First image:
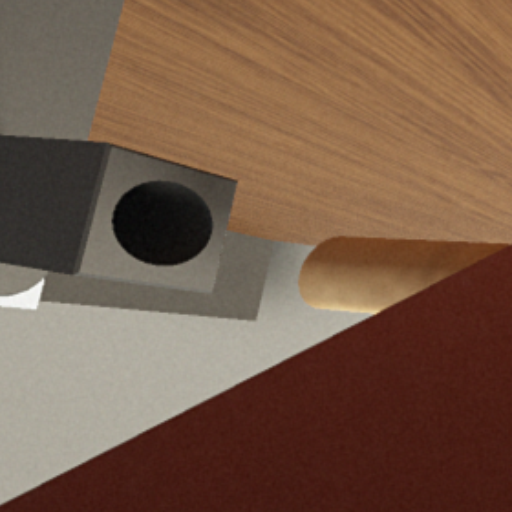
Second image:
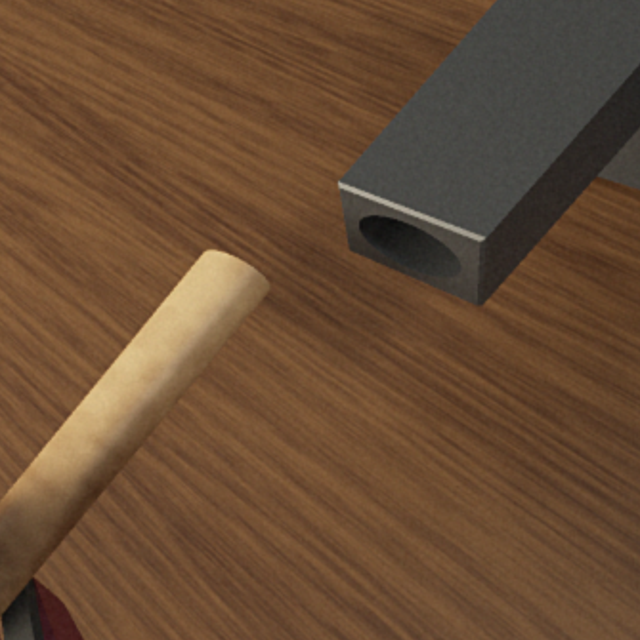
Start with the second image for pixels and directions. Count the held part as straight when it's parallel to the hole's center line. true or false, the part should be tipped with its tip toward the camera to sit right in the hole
false

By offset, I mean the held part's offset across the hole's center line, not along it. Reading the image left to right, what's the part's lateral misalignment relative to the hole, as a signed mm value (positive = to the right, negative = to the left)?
-14.2 mm

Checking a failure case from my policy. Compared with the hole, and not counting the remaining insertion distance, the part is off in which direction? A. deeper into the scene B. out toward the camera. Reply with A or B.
A

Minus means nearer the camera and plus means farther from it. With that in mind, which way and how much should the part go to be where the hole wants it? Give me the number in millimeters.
-4.2 mm

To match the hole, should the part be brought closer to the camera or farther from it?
Closer
